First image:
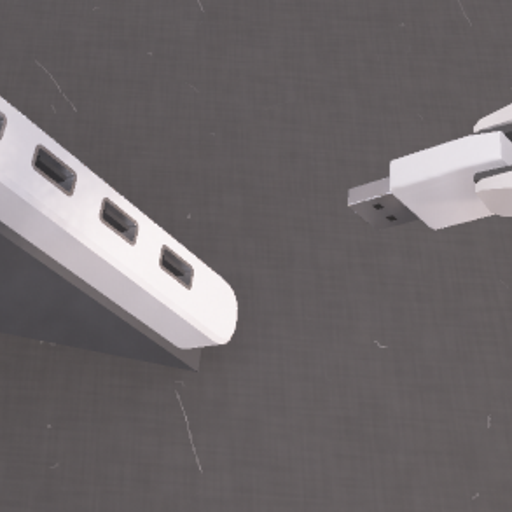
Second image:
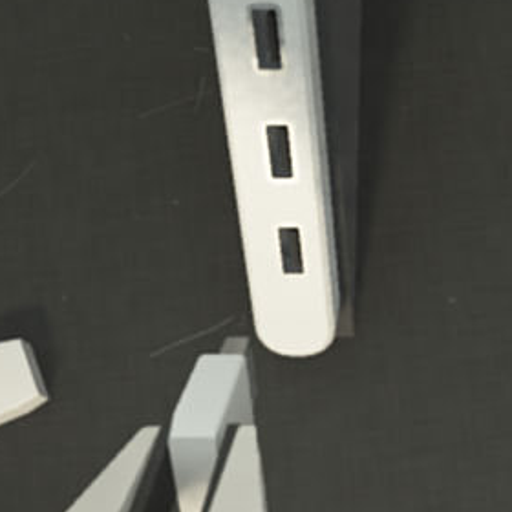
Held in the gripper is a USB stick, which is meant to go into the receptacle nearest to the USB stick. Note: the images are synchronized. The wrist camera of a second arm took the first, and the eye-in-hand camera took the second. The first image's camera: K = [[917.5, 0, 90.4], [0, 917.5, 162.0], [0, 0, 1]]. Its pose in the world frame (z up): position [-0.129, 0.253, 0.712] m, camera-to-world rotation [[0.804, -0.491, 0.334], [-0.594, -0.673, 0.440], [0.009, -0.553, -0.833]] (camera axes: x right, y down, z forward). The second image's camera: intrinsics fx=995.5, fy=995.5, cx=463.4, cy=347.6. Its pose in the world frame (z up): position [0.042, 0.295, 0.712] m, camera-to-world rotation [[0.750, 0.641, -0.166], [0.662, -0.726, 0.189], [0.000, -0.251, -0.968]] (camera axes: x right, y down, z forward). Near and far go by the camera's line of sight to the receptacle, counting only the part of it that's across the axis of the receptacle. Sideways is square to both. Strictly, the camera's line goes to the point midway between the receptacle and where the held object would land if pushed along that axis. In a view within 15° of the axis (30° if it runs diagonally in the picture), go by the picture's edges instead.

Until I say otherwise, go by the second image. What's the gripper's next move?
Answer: Tilt the USB stick's rear end 5.3° away from the viewer, pivoting on its tip. Shift the USB stick 2.8 mm to the right and 7.1 mm away from the viewer. Then slide it straight in.
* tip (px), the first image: [362, 210]
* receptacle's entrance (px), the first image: [176, 267]
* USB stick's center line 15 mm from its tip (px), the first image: [424, 192]
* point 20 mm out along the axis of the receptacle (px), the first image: [239, 254]
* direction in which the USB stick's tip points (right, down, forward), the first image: [-0.68, 0.29, 0.68]
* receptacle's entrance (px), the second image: [291, 250]
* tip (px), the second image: [241, 365]
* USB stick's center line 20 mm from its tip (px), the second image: [219, 425]
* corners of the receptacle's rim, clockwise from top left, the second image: [276, 226], [299, 226], [304, 274], [282, 274]
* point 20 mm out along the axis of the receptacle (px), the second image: [278, 294]
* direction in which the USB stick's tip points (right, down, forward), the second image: [-0.01, -0.48, 0.88]
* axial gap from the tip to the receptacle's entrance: 57.7 mm
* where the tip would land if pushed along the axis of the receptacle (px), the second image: [286, 221]
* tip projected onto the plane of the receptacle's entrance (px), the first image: [159, 254]

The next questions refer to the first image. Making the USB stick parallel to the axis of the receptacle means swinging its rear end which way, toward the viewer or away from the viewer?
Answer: away
